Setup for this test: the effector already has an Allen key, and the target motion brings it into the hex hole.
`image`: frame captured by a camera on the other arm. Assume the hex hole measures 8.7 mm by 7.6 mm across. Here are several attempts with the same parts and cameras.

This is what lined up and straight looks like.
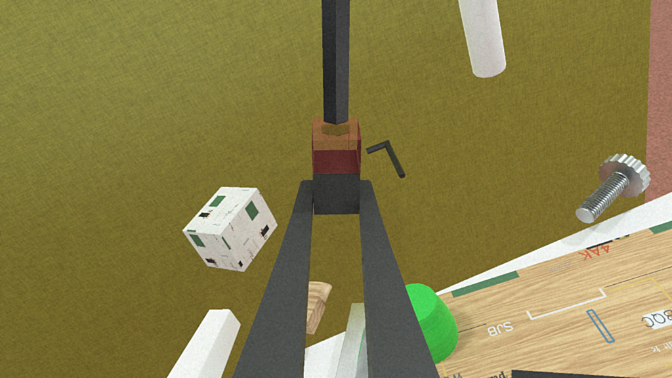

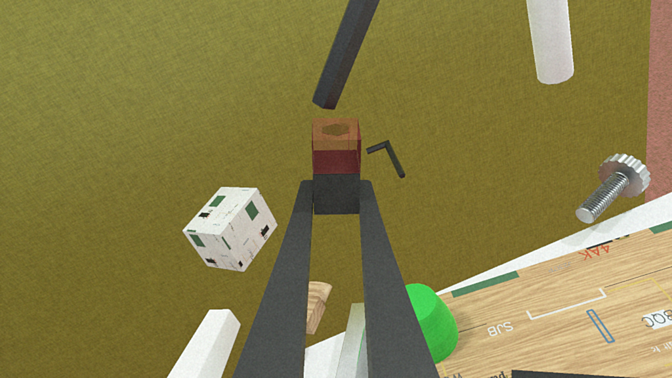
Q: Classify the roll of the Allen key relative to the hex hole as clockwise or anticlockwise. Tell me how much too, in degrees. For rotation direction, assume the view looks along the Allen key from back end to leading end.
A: Clockwise, 2.4 degrees
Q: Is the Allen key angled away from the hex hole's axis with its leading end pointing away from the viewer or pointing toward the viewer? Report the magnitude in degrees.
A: Away, 1.6 degrees
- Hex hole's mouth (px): (335, 128)
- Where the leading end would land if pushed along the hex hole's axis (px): (323, 121)
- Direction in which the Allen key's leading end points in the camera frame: [-0.36, 0.78, 0.51]

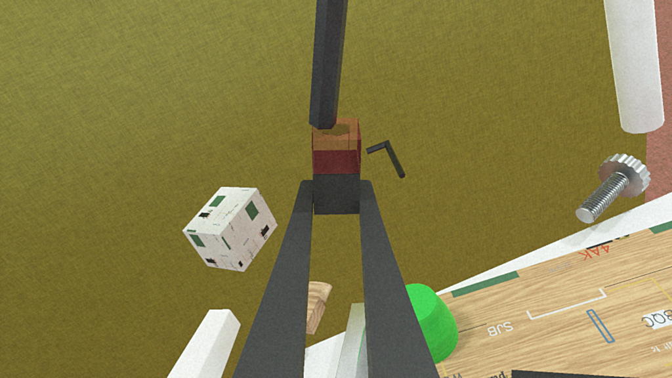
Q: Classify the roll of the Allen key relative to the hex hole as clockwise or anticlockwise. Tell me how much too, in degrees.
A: Clockwise, 19.1 degrees
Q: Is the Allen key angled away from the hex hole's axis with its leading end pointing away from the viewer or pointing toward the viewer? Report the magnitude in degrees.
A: Toward, 0.2 degrees
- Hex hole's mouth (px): (335, 128)
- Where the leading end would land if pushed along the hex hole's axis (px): (322, 128)
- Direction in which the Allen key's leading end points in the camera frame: [-0.09, 0.85, 0.52]

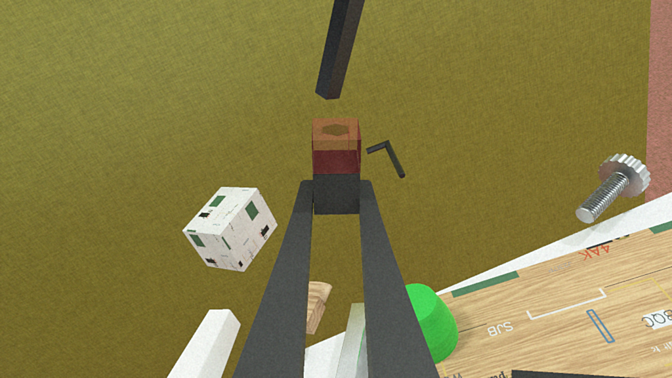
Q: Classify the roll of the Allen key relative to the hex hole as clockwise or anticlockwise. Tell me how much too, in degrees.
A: Clockwise, 7.2 degrees
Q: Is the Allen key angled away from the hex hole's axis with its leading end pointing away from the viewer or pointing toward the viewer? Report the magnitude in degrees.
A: Away, 16.0 degrees
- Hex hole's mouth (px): (335, 128)
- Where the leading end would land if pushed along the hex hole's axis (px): (328, 126)
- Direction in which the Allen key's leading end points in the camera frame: [-0.20, 0.66, 0.73]

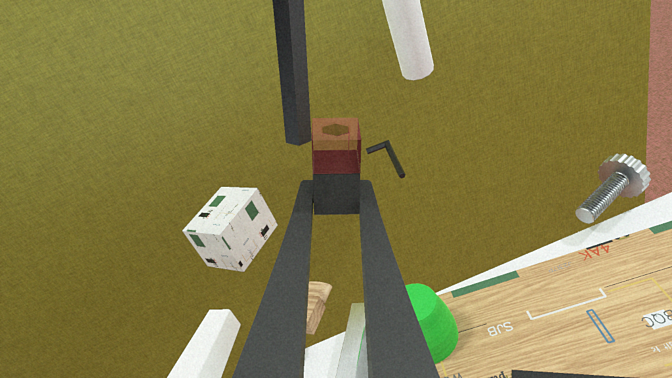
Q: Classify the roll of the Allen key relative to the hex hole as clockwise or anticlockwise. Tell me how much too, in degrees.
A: Anticlockwise, 5.8 degrees
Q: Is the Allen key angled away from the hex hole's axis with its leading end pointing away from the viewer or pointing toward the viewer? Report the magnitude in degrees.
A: Away, 5.5 degrees
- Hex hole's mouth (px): (335, 128)
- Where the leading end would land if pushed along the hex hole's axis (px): (298, 140)
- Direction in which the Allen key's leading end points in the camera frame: [0.02, 0.79, 0.61]

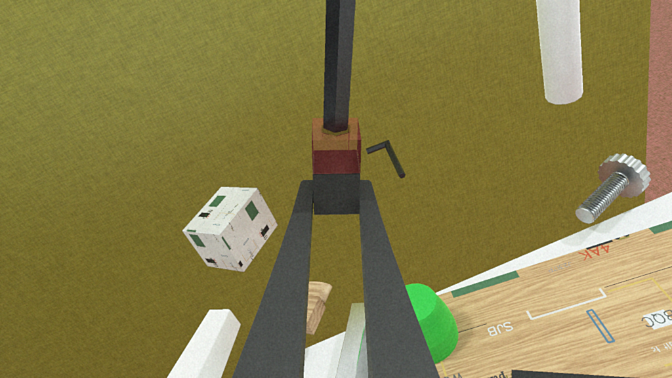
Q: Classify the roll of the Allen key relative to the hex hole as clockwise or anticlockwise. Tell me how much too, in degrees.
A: Clockwise, 6.0 degrees
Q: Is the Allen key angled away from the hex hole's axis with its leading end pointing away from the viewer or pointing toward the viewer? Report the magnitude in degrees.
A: Away, 7.0 degrees
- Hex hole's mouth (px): (335, 128)
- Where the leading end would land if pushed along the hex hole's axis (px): (335, 128)
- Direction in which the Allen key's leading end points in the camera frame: [-0.04, 0.78, 0.63]

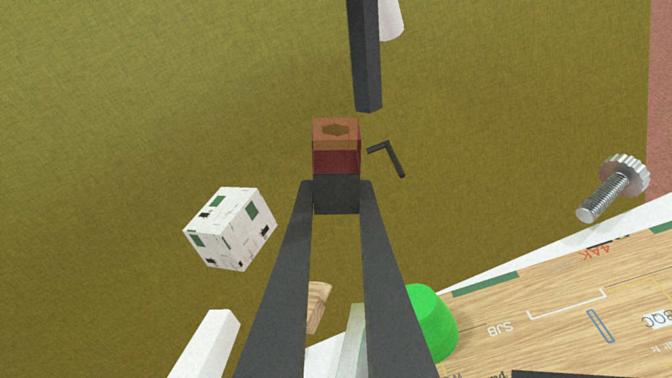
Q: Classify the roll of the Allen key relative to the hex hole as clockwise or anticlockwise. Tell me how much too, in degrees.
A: Anticlockwise, 2.0 degrees
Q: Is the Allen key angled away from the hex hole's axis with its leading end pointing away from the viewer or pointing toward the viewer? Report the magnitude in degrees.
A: Away, 5.3 degrees
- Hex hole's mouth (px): (335, 128)
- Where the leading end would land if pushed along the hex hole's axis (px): (366, 143)
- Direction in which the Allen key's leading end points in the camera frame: [0.10, 0.79, 0.60]

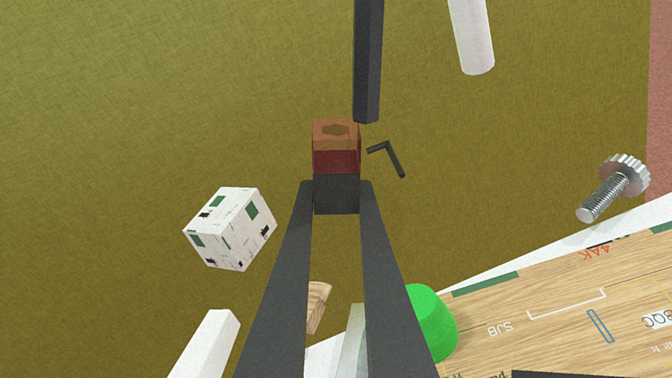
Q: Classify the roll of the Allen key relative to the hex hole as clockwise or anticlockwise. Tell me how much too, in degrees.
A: Anticlockwise, 2.6 degrees
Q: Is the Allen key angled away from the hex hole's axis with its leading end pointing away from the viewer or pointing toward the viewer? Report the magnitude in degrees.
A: 0.0 degrees
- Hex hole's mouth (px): (335, 128)
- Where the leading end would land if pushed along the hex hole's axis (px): (364, 135)
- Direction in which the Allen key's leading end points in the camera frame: [0.00, 0.85, 0.53]
